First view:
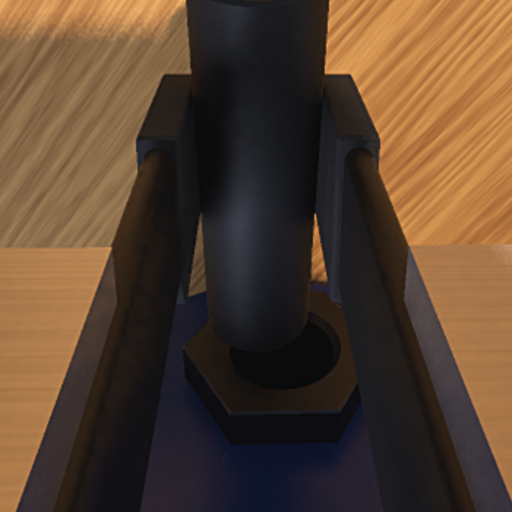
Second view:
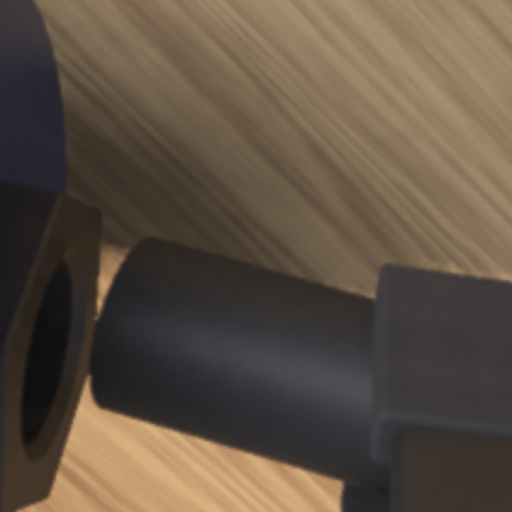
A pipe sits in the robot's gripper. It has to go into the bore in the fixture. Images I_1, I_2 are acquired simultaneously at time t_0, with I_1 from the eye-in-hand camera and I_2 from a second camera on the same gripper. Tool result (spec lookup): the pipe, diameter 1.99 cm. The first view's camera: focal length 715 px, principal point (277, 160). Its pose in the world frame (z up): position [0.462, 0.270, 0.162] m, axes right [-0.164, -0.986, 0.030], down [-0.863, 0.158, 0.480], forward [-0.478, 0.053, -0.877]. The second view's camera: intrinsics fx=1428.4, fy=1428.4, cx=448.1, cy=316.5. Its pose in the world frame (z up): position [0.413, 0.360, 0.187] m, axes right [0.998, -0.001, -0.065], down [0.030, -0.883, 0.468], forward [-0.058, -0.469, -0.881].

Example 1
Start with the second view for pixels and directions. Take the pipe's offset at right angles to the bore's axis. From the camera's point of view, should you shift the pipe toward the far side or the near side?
The far side
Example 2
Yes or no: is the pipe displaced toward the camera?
Yes
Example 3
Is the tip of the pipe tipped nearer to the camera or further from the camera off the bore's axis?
Further
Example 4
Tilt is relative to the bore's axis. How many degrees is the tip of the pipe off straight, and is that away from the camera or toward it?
8.9°, away from the camera
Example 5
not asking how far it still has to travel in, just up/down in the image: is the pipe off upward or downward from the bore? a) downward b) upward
b
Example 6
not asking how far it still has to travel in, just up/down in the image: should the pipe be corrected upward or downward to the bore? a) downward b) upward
a
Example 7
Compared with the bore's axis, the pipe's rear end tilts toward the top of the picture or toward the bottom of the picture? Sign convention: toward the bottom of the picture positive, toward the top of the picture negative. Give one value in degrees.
5.9
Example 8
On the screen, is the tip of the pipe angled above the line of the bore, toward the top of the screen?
Yes
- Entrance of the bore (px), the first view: (281, 344)
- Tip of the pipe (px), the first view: (258, 310)
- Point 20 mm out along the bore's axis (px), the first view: (282, 264)
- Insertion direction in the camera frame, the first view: [-0.01, 0.88, 0.48]
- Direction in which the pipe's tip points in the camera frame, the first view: [-0.02, 0.77, 0.63]
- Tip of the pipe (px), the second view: (130, 323)
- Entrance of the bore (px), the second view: (55, 355)
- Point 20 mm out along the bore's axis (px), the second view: (234, 387)
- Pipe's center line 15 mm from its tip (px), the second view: (258, 360)
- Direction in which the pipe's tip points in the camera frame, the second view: [-0.95, -0.27, 0.14]
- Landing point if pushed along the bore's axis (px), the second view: (62, 311)
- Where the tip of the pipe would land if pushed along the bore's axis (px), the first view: (258, 339)
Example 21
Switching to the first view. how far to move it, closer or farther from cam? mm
closer, 2 mm
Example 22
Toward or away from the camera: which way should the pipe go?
Toward the camera
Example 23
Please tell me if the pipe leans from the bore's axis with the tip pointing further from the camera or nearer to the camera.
Further
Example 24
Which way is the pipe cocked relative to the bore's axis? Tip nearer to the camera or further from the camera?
Further
